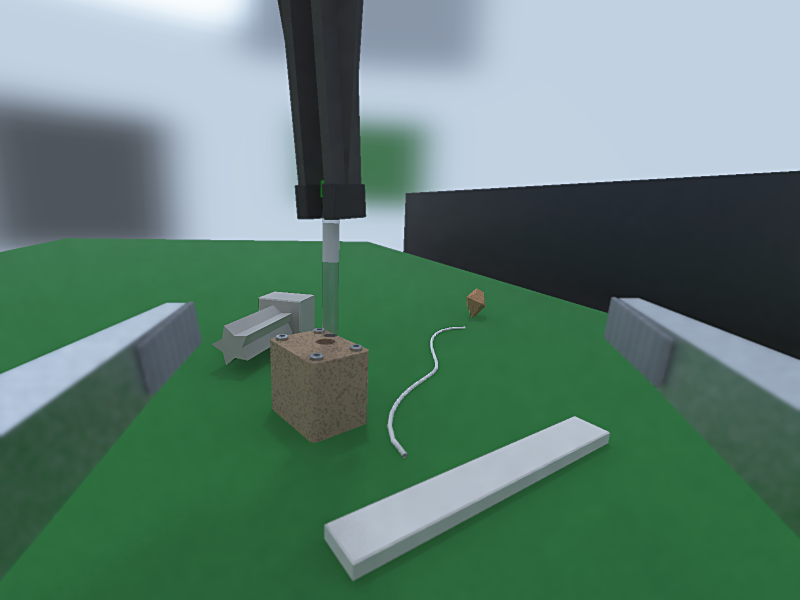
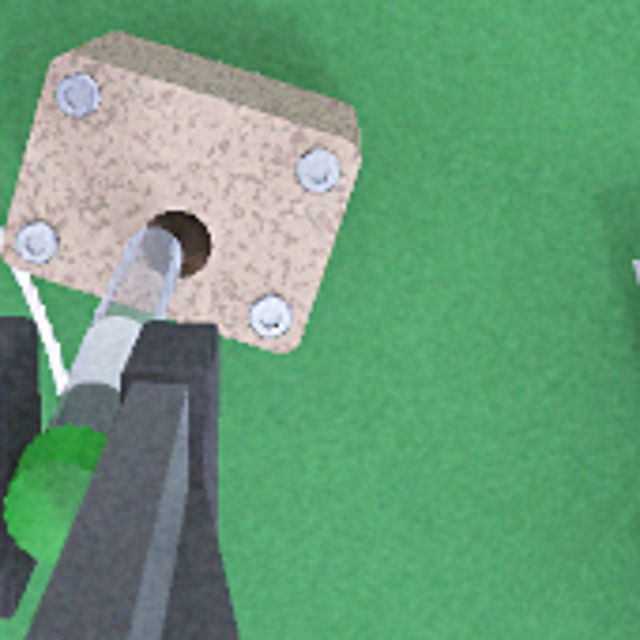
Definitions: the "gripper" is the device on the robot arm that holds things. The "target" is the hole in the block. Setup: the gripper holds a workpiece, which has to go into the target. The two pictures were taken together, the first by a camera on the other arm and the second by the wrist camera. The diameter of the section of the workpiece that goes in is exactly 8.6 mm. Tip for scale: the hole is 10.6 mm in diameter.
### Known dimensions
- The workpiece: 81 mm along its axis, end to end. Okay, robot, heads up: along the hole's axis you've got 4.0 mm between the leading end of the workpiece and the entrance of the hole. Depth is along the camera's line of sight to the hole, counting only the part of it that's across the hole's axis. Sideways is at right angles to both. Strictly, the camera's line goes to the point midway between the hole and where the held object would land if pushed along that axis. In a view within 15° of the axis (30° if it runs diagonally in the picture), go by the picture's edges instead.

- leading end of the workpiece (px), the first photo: [330, 335]
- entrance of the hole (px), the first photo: [325, 341]
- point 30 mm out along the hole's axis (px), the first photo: [325, 287]
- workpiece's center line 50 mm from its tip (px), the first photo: [330, 242]
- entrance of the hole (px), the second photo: [176, 244]
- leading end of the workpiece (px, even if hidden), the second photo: [154, 253]
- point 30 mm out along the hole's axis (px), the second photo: [147, 300]
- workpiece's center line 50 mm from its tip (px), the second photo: [107, 384]
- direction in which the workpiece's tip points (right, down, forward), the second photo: [0.00, -0.37, 0.93]
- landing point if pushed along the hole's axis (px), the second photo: [157, 247]
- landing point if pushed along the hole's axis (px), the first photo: [330, 342]
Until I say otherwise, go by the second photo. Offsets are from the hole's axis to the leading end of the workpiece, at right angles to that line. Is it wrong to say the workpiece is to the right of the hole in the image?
Yes
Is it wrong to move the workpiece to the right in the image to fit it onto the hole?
No
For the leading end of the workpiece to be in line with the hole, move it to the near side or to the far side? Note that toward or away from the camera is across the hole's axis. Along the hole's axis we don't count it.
near side
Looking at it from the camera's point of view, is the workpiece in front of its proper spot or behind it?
behind
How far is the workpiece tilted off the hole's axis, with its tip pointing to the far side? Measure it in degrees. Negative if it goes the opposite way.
-1
